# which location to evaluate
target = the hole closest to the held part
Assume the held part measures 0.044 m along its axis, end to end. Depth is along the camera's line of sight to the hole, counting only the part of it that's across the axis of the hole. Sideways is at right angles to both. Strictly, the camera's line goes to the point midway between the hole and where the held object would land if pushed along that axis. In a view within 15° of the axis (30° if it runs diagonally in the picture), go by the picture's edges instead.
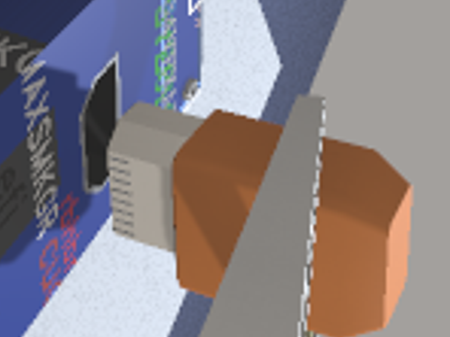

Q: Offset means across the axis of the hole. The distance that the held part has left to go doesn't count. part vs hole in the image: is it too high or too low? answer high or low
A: low
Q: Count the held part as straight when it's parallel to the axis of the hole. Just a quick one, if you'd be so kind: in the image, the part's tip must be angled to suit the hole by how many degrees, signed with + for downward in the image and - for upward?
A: -4°
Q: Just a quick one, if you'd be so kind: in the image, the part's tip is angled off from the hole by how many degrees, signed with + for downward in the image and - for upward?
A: +4°
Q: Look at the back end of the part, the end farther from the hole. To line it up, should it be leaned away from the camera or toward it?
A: Away
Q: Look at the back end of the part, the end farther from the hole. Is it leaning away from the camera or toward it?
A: Toward it
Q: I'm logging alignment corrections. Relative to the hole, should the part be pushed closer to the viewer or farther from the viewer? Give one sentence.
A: It should be pushed closer to the viewer.
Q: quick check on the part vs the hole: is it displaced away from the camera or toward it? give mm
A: away from the camera, 3 mm
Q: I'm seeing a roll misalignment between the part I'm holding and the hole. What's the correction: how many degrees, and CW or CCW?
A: 8° CCW
